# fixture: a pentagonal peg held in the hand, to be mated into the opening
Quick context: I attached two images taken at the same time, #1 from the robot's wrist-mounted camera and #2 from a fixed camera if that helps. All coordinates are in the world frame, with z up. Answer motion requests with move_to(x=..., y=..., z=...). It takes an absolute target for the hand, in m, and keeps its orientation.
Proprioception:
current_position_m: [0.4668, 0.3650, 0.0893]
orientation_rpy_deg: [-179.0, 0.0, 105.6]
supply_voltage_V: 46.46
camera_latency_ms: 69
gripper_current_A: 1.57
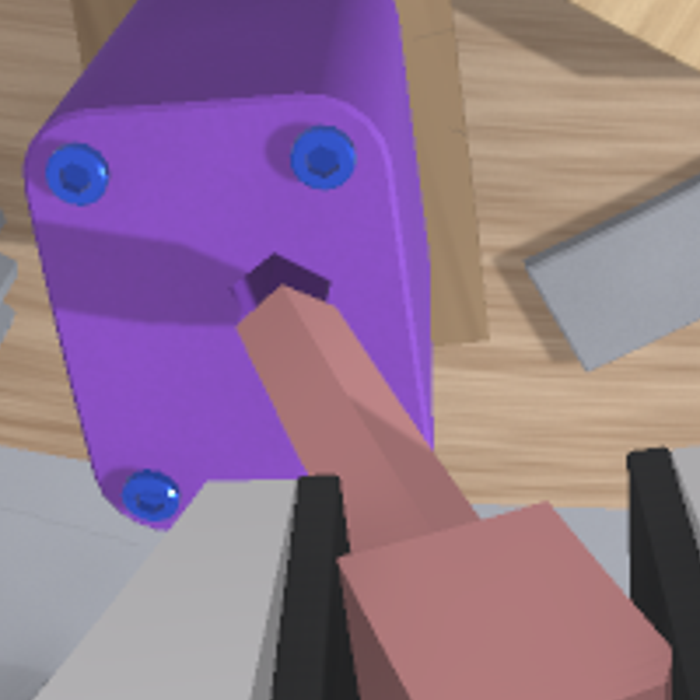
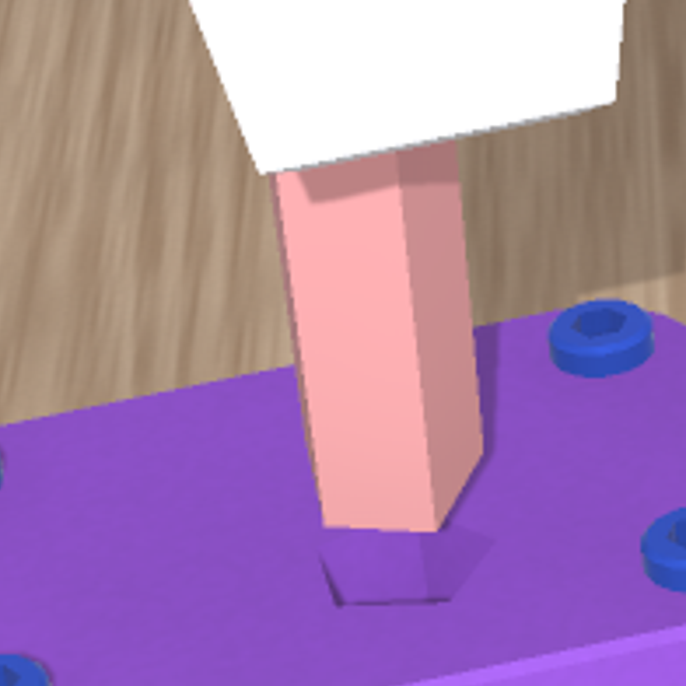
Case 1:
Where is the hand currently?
[0.4668, 0.3650, 0.0893]
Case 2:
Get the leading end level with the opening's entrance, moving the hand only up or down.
move_to(x=0.4668, y=0.3650, z=0.0837)
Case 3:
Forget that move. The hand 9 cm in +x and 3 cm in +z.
move_to(x=0.5568, y=0.3650, z=0.1193)
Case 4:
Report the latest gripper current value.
1.57 A
